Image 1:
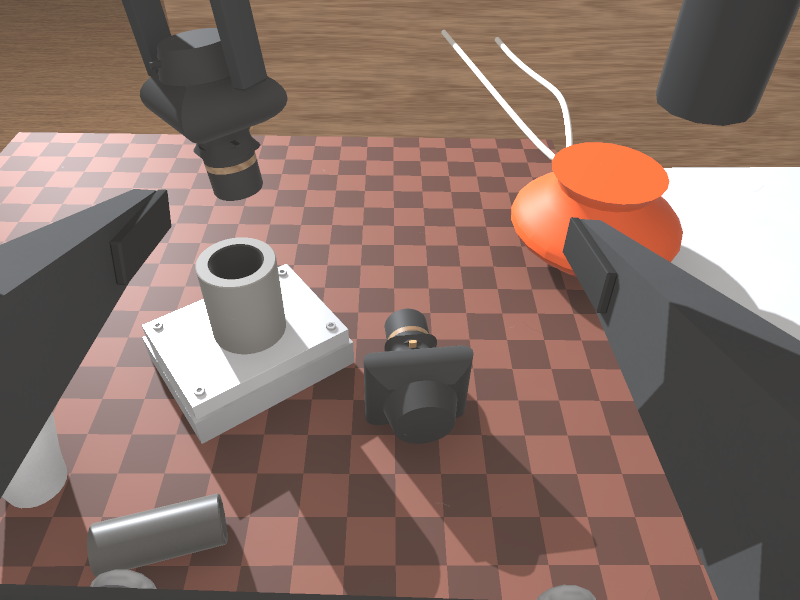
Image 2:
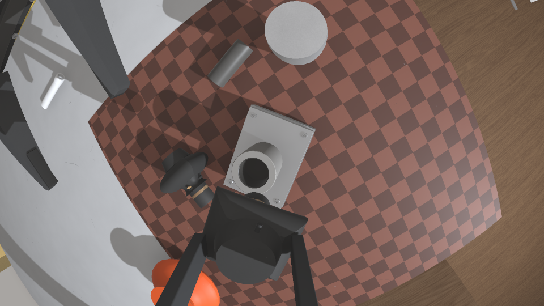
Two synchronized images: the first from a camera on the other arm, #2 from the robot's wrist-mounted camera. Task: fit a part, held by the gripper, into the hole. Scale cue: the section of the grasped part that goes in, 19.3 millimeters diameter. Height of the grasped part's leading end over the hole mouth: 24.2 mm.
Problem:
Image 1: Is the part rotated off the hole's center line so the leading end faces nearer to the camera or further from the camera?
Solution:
nearer

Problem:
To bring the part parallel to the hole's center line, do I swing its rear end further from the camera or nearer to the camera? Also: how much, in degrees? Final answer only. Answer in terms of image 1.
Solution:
nearer, 6.9°

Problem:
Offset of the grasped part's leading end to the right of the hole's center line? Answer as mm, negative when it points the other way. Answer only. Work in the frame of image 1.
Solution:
+7

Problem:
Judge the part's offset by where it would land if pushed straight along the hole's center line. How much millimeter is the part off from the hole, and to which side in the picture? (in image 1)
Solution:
7 mm to the right

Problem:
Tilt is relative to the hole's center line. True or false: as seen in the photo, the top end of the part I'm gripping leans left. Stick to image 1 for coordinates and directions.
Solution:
True

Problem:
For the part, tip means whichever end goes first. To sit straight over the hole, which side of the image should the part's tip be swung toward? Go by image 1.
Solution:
Left

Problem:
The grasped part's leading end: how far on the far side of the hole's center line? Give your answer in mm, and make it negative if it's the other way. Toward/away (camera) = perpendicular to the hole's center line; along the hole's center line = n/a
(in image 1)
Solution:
+13

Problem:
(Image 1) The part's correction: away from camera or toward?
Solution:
Toward the camera.

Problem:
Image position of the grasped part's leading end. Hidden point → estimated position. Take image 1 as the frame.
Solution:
[239, 189]

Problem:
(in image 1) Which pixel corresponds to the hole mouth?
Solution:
[236, 261]

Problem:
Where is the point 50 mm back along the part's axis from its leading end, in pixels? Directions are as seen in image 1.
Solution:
[200, 58]

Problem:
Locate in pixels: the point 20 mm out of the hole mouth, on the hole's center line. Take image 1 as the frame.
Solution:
[227, 220]

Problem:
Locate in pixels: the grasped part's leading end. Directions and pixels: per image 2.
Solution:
[254, 206]

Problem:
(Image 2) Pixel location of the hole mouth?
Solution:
[253, 173]

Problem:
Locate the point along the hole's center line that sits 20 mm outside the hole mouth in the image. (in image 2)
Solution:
[245, 182]

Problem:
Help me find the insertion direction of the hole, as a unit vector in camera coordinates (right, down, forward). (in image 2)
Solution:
[0.15, -0.19, 0.97]

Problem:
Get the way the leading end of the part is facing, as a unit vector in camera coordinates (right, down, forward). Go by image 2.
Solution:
[0.00, -0.20, 0.98]

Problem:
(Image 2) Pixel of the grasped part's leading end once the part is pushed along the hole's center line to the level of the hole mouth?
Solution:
[262, 192]

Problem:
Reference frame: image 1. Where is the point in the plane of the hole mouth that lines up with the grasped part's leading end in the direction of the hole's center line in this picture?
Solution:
[248, 238]
